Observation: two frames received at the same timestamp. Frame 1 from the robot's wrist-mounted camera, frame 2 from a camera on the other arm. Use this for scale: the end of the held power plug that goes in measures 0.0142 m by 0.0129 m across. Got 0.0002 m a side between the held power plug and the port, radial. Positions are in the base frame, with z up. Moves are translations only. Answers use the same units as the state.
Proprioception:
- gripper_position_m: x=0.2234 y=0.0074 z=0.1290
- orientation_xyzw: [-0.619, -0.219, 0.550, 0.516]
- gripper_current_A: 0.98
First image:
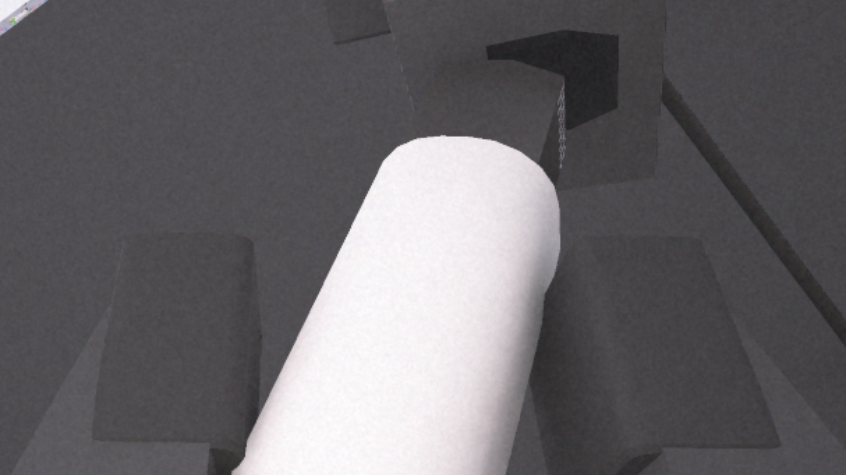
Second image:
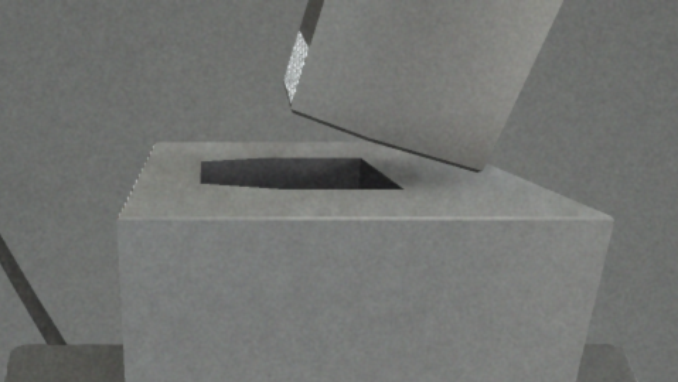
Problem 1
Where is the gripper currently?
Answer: x=0.2234 y=0.0074 z=0.1290
